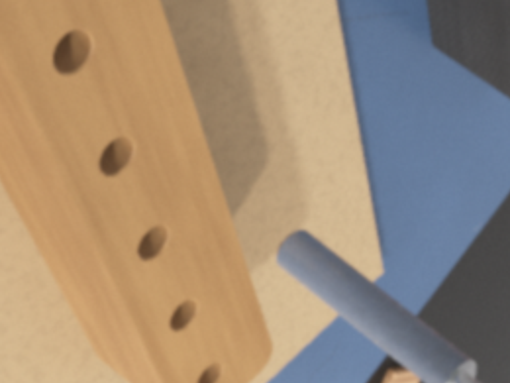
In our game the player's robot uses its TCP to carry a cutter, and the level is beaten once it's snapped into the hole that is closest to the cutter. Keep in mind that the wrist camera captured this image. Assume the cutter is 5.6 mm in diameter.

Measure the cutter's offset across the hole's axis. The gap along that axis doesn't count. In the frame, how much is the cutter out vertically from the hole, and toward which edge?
3.4 mm, toward the bottom edge
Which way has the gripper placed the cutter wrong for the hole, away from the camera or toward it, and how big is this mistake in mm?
Away from the camera, 2.9 mm.
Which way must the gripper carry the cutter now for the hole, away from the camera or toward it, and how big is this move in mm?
Toward the camera, 2.9 mm.
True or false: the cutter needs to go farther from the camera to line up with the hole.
False
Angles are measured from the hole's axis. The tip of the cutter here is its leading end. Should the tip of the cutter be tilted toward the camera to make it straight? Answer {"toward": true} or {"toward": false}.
{"toward": true}
